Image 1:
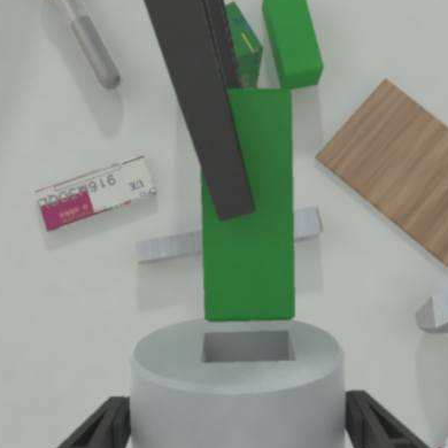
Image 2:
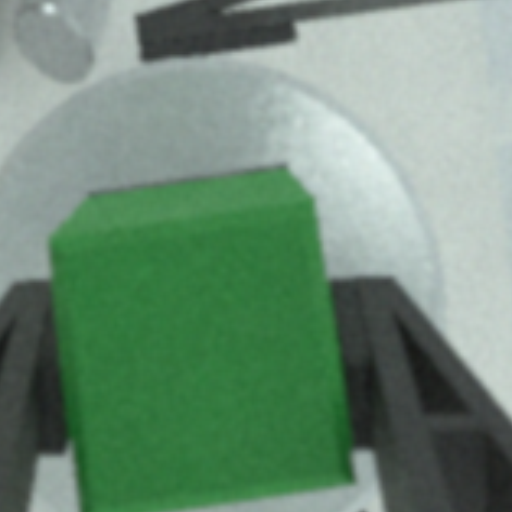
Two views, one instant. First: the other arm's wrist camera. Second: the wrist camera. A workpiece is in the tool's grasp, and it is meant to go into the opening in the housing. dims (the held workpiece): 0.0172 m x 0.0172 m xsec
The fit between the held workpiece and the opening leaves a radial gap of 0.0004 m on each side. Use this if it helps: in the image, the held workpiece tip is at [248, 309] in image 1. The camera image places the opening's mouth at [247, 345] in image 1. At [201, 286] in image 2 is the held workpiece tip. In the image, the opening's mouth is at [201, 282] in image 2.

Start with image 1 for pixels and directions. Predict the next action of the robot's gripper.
It's lined up and straight, so guide it straight in.
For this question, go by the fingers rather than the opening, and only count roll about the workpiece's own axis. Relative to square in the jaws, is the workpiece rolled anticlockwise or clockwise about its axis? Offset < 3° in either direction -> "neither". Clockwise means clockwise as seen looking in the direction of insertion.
Anticlockwise
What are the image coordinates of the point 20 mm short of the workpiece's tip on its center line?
[246, 211]
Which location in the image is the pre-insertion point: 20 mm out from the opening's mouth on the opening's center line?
[245, 248]
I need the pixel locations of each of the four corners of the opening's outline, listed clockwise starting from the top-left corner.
[204, 332], [288, 330], [296, 360], [200, 362]
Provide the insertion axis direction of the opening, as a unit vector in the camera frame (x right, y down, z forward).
[0.02, 1.00, 0.08]
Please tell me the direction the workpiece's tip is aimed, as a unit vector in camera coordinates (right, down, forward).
[0.02, 1.00, 0.08]
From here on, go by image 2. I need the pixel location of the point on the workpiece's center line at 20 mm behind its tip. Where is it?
[201, 315]
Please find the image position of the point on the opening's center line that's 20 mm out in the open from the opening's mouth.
[201, 309]
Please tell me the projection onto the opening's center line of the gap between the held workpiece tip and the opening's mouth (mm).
7 mm
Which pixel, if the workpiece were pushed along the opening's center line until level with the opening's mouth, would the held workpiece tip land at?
[201, 277]
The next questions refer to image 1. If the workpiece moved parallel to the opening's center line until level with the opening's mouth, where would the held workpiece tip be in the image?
[249, 345]
